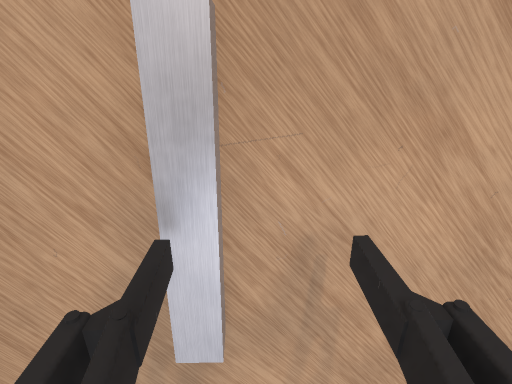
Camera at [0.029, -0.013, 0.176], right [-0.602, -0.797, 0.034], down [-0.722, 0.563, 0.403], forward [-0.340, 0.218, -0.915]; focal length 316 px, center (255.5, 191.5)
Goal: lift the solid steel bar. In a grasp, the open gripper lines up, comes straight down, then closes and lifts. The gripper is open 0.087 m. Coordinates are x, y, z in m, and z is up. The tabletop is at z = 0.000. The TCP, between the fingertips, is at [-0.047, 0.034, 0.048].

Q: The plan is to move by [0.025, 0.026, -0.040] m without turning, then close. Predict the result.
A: It's held firmly, and lifts cleanly.

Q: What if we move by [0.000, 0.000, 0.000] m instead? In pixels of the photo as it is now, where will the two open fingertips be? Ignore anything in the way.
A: [172, 255] and [351, 251]

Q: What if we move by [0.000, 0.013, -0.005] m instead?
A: [154, 262] and [325, 258]

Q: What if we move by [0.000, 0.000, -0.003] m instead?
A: [173, 251] and [349, 247]

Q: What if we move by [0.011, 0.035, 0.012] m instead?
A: [92, 294] and [282, 289]
